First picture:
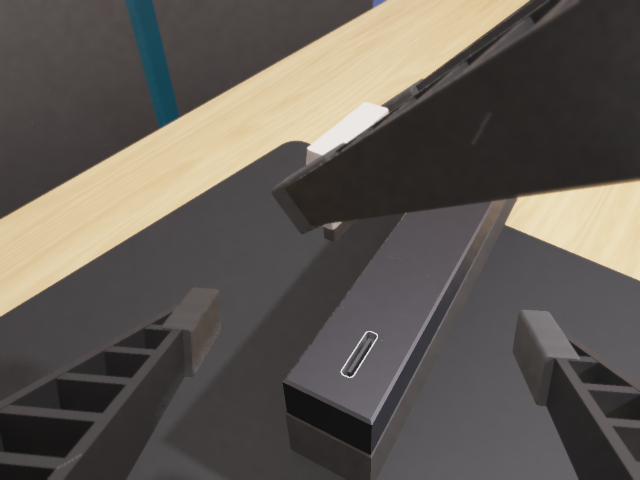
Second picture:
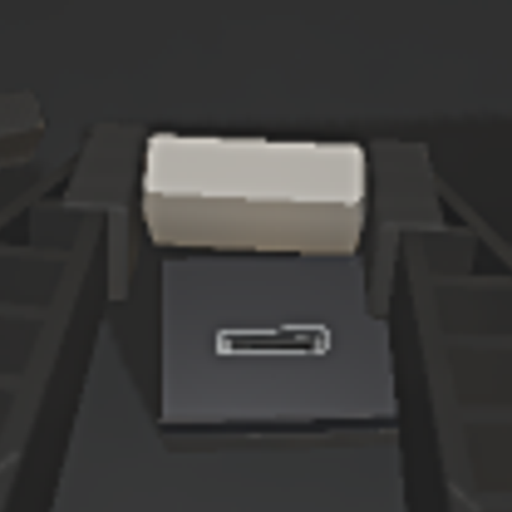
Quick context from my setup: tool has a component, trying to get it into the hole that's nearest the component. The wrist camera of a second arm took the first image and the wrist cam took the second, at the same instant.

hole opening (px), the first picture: (359, 353)
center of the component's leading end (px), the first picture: (350, 218)
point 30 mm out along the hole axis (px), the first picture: (360, 299)
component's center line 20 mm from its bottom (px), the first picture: (349, 161)
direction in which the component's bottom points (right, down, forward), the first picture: [0.04, 0.73, 0.68]
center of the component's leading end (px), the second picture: (255, 238)
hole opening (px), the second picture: (273, 341)
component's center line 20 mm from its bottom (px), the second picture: (254, 195)
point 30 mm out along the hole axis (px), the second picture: (280, 306)
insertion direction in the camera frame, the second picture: [0.05, 0.49, 0.87]
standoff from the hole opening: 70 mm
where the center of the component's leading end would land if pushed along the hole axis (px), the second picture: (246, 338)
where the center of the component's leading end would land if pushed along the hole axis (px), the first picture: (351, 363)

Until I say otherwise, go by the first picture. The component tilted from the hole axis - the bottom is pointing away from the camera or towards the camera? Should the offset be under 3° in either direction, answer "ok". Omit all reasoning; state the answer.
ok

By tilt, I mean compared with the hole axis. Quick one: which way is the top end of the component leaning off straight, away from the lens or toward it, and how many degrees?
Toward the lens, 2°

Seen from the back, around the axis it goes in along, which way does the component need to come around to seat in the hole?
Counterclockwise

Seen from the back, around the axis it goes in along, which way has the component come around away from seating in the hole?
Clockwise

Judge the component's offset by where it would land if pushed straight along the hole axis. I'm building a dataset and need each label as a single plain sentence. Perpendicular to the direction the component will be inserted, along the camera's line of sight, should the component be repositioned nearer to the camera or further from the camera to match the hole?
It should be repositioned further from the camera.

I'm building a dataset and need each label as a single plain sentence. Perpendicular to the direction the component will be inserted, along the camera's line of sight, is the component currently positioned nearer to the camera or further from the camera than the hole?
It is positioned nearer to the camera.

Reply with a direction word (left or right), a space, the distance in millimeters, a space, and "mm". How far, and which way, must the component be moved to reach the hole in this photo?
right 3 mm

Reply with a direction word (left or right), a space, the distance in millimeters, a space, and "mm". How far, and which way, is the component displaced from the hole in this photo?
left 3 mm

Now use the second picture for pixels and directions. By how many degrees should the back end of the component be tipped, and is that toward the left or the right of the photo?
2°, toward the right.

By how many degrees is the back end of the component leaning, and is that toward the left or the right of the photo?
2°, toward the left.

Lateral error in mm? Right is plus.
-6 mm

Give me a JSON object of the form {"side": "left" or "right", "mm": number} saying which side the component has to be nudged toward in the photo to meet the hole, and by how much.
{"side": "right", "mm": 6}
